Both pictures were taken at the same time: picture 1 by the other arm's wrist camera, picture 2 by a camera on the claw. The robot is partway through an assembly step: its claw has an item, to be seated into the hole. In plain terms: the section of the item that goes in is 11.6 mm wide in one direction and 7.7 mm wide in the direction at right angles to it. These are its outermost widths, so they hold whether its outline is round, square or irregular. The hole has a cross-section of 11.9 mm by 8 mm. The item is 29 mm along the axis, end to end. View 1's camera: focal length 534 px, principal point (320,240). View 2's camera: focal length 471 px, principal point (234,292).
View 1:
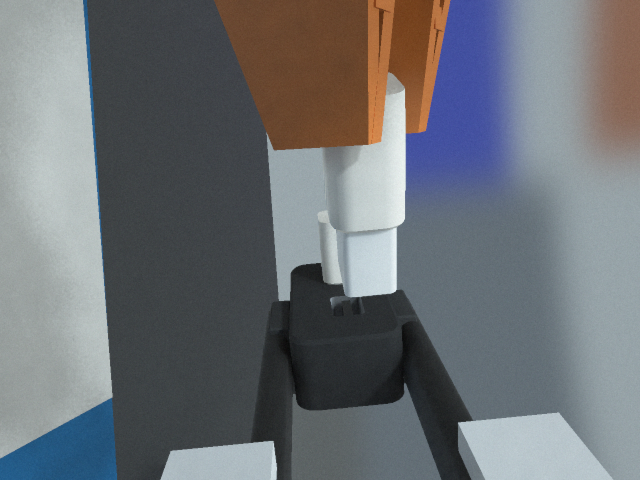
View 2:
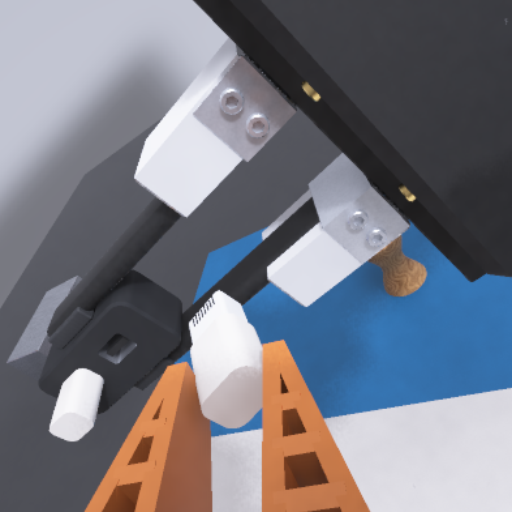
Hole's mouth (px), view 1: (347,305)
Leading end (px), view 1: (365,275)
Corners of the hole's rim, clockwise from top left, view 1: (330,297), (359,294), (365,313), (333,316)
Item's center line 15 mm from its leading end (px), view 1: (362,186)
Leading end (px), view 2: (215,314)
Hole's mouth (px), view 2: (117,349)
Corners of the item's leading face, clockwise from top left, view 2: (218,288), (243,305), (212,339), (186,324)
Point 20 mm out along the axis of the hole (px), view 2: (107,397)
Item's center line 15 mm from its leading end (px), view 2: (225,352)
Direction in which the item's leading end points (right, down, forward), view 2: [-0.19, -0.47, 0.86]
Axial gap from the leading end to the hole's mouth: 27.2 mm
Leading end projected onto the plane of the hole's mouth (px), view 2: (212,252)
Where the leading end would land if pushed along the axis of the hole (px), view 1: (374,422)

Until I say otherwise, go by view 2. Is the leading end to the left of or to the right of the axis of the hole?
Right

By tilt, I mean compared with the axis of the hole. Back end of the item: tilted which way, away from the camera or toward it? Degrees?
Toward the camera, 10°

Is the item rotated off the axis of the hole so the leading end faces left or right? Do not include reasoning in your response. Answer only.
Left

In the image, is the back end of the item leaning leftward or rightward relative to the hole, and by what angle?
Rightward, 6°

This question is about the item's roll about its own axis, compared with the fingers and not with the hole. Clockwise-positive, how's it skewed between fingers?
-31°

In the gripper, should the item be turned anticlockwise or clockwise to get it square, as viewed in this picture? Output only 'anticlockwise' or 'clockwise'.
clockwise

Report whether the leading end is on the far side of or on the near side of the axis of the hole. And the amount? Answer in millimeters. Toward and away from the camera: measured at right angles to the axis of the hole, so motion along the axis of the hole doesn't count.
40.5 mm to the near side

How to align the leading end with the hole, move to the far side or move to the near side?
Far side

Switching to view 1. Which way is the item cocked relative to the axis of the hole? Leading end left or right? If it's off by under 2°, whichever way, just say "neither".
neither

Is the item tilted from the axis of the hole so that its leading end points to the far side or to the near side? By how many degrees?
11° to the far side

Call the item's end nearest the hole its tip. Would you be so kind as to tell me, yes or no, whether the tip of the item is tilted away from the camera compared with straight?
Yes
